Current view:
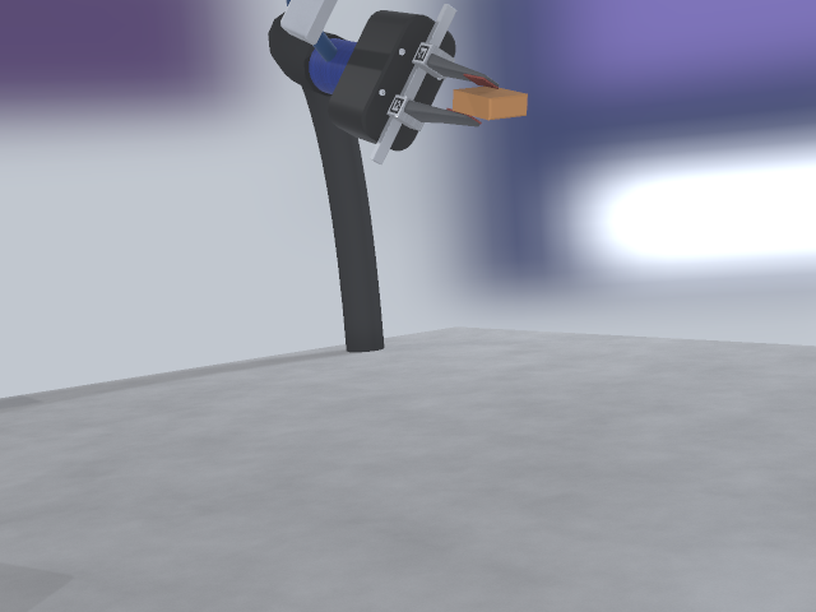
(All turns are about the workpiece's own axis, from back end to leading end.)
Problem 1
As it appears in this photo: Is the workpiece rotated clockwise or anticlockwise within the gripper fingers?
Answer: Anticlockwise
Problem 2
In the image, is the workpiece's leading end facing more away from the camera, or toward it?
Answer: Toward
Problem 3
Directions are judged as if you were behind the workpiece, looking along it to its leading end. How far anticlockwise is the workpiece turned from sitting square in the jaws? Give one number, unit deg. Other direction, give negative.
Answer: -31
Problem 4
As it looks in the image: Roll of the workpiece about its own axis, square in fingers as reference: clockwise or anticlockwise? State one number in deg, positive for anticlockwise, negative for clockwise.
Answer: 31
